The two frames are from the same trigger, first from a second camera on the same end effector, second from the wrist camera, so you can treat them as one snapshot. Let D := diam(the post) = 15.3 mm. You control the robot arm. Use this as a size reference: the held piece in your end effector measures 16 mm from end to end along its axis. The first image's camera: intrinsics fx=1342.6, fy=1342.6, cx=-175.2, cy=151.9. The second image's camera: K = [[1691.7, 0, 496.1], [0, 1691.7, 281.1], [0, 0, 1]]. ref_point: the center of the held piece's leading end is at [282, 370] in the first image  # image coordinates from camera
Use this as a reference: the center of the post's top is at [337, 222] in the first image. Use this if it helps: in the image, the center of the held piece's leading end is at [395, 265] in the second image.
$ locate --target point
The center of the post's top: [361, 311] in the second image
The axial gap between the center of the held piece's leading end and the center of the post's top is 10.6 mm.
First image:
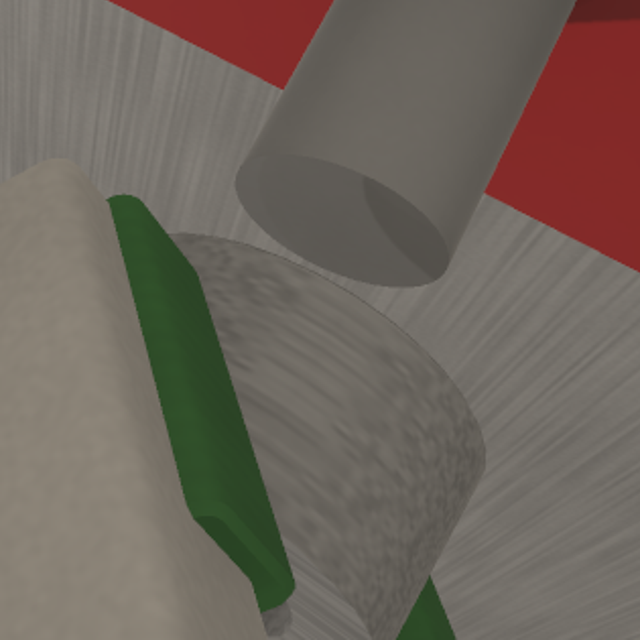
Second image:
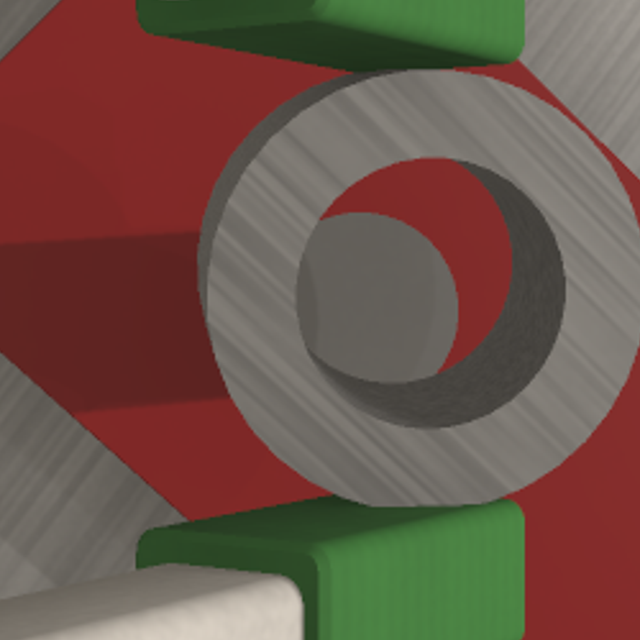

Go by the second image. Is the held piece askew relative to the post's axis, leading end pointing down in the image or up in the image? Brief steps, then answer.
Leading end at [395, 265]
10 mm back along its center line: [418, 282]
If it were straight, that would be at [418, 263]
The difference has a component of 19.3 px down in the image
At about 15.22 px/mm, that's 19.3 / 15.22 = 1.3 mm
Its rear end leans asin(1.3 / 10) = 7° that way, so its leading end points up in the image
Answer: Up
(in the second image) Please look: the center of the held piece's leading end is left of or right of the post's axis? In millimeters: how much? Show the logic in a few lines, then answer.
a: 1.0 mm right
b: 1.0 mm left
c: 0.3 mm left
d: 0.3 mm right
Leading end at [395, 265], post at [361, 311]
Gap along the axis ≈ 10.6 mm
Pushed straight on, it lands at [374, 266]
Its miss has a component of 12.8 px right
Scale that way ≈ 12.81 px/mm
Offset = 12.8 / 12.81 = 1.0 mm
Answer: a
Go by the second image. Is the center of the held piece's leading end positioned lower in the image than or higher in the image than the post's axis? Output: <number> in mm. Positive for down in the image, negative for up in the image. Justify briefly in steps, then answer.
Leading end at [395, 265], post at [361, 311]
Gap along the axis ≈ 10.6 mm
Pushed straight on, it lands at [374, 266]
Its miss has a component of 44.8 px up in the image
Scale that way ≈ 12.9 px/mm
Offset = 44.8 / 12.9 = 3.5 mm
Answer: -3.5
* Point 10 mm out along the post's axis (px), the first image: [277, 338]
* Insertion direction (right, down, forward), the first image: [0.54, -0.77, 0.34]
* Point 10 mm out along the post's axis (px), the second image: [380, 313]
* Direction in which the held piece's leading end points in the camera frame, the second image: [-0.21, -0.13, 0.97]
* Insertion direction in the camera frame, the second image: [-0.21, 0.00, 0.98]
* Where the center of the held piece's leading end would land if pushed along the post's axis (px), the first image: [344, 250]
